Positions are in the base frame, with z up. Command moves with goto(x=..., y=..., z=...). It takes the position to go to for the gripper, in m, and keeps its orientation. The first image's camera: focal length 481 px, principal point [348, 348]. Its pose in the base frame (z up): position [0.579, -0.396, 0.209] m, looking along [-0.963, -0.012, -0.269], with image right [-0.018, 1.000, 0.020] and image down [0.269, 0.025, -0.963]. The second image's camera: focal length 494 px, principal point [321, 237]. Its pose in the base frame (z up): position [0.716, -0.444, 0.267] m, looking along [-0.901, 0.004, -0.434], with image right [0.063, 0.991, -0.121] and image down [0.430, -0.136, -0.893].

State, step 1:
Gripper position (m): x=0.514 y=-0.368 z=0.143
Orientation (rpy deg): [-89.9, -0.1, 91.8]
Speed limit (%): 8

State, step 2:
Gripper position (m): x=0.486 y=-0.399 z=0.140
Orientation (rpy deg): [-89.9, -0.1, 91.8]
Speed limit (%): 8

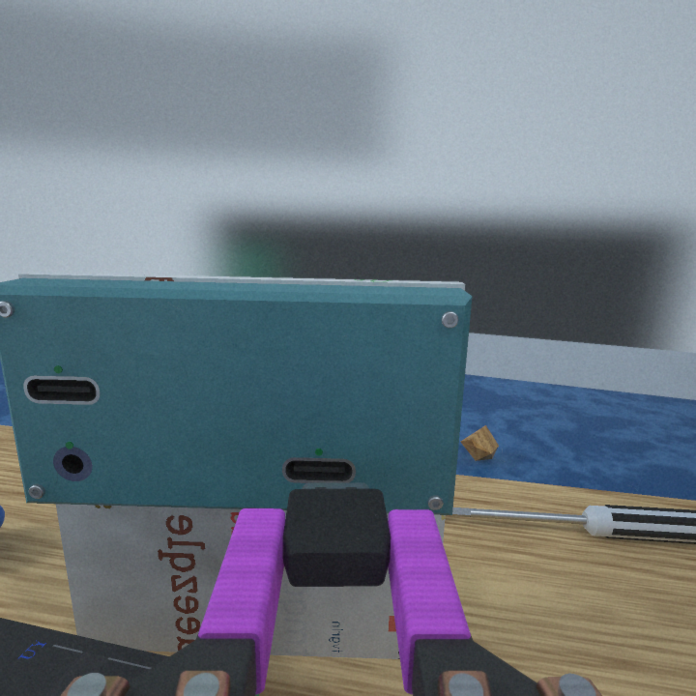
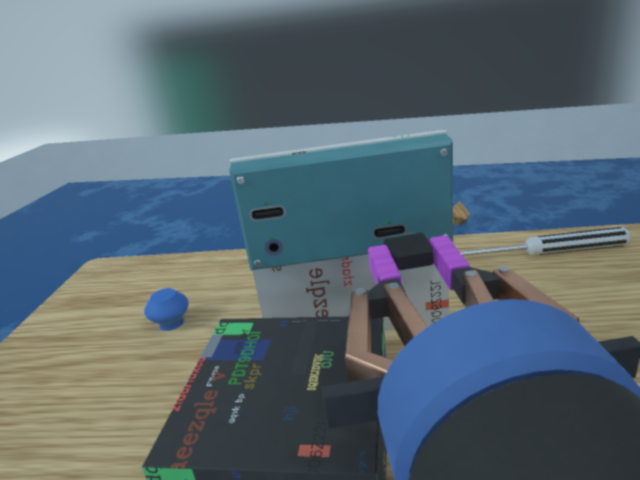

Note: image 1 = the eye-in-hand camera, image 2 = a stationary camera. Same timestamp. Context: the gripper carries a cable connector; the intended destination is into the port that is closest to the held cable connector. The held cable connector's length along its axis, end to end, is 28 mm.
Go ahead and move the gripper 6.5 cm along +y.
goto(x=0.486, y=-0.334, z=0.140)
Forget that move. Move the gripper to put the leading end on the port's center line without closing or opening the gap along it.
goto(x=0.486, y=-0.404, z=0.141)
